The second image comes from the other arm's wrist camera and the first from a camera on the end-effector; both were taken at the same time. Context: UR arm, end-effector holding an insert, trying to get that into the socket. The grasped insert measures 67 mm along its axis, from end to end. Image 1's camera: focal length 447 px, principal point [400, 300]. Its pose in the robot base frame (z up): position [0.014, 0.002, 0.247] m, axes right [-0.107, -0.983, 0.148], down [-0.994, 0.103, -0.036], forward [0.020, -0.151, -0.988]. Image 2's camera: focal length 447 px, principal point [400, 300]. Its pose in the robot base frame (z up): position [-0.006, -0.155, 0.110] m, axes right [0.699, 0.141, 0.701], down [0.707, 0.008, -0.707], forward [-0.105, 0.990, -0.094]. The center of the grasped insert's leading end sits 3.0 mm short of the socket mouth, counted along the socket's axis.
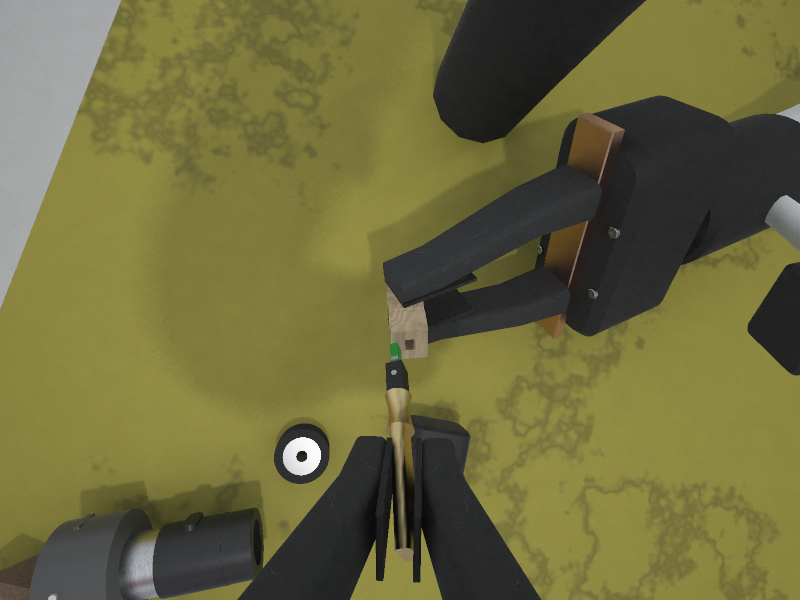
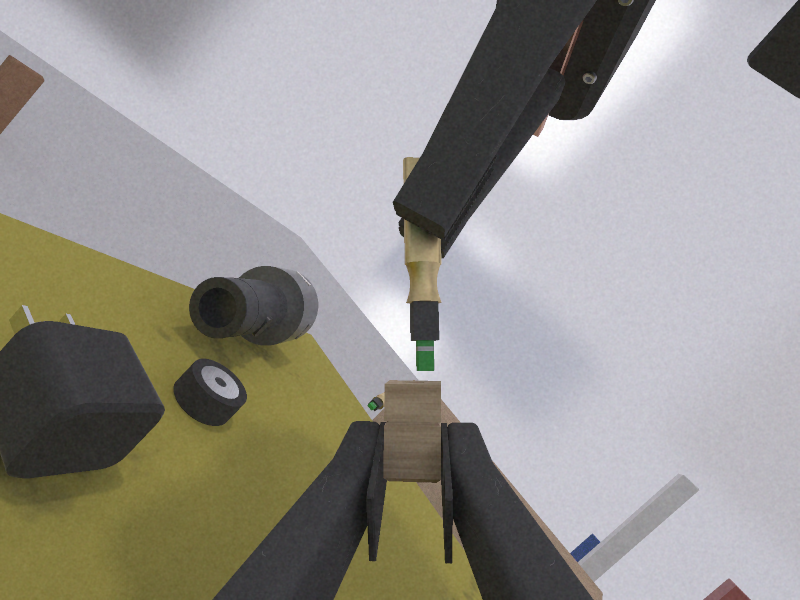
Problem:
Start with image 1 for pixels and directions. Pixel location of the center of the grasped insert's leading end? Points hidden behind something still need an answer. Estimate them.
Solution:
[395, 347]

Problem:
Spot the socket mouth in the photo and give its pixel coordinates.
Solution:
[409, 345]

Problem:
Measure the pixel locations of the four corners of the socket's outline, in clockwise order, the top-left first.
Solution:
[405, 340], [414, 339], [414, 349], [405, 350]

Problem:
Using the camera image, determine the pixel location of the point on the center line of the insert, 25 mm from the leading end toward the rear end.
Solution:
[399, 408]

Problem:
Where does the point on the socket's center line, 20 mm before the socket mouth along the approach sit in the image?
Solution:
[416, 390]

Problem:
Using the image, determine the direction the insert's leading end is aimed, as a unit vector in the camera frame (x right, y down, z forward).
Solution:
[-0.05, -0.71, 0.70]

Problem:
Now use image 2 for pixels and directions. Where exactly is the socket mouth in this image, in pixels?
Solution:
[414, 382]

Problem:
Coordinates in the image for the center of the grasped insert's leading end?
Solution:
[425, 370]

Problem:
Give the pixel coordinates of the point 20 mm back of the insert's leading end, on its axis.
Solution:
[423, 305]

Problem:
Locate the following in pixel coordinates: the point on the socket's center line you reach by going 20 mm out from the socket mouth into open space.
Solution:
[414, 313]

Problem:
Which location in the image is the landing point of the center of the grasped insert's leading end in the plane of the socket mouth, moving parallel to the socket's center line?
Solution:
[425, 381]

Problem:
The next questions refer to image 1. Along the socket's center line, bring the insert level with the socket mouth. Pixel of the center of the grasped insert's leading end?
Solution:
[394, 340]

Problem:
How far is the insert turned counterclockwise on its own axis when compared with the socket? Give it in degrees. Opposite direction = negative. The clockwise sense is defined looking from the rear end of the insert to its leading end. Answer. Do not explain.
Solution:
14.9

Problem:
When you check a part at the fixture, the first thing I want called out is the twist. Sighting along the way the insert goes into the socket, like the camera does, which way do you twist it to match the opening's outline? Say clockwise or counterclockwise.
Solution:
clockwise

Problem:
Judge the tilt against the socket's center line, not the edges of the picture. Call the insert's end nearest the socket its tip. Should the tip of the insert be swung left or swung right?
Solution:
It should be swung left.

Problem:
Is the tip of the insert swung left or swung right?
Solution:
It's swung right.

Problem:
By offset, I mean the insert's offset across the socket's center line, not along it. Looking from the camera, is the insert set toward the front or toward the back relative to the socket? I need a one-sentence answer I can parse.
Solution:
It is set toward the front.

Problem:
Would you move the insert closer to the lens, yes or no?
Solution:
No

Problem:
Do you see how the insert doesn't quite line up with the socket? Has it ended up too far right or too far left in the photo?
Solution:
It's ended up too far left.

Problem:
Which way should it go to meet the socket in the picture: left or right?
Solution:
Right

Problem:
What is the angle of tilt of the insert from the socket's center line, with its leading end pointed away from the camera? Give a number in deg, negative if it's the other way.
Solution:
-1.4

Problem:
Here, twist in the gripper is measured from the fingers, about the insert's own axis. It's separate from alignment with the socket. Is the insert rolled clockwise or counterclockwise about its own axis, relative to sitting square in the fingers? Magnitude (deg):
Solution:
15.1° counterclockwise
